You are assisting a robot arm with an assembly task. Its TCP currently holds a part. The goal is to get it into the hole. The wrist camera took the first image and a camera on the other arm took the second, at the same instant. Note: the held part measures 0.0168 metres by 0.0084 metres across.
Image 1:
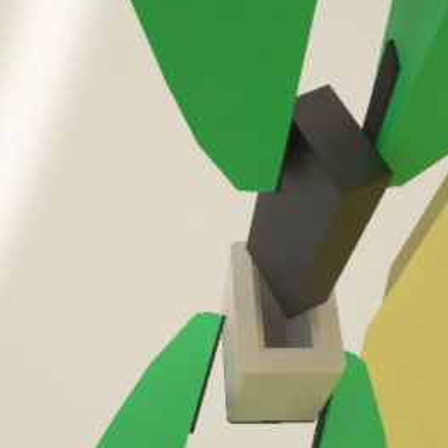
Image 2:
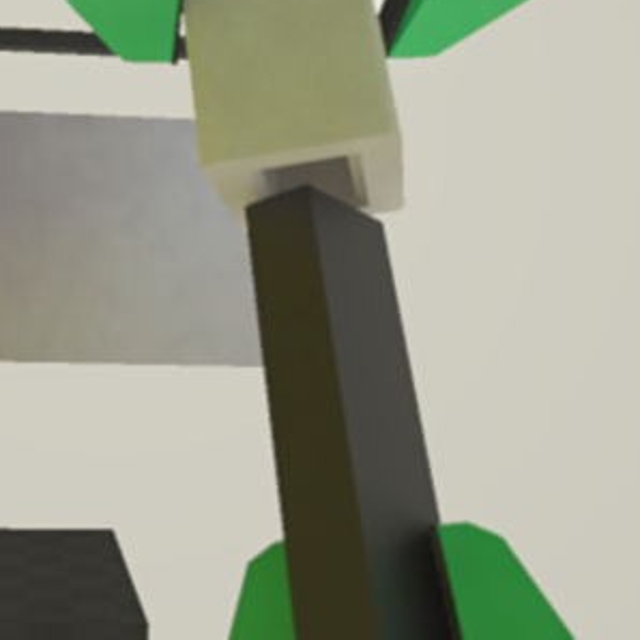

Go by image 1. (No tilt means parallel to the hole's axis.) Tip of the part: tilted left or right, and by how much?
Left by 2°
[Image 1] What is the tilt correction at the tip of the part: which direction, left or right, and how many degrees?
Right, 2°
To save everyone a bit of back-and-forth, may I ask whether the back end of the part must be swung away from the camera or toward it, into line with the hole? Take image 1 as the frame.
Away
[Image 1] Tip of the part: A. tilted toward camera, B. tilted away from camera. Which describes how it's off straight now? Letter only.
B
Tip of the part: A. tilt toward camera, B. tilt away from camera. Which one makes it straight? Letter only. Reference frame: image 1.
A
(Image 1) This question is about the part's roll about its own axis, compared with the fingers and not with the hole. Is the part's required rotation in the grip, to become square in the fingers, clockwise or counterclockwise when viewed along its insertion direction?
Clockwise
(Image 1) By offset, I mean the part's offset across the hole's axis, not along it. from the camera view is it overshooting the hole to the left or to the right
to the left
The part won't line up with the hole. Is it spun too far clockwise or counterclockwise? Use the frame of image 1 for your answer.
It's spun 25° too far counterclockwise.
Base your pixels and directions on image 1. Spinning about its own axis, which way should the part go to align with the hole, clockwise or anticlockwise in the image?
It should go clockwise.
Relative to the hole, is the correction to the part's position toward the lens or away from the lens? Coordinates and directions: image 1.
Toward the lens
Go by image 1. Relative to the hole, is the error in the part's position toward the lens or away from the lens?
Away from the lens
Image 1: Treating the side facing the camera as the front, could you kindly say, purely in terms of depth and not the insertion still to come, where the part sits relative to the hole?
Behind it
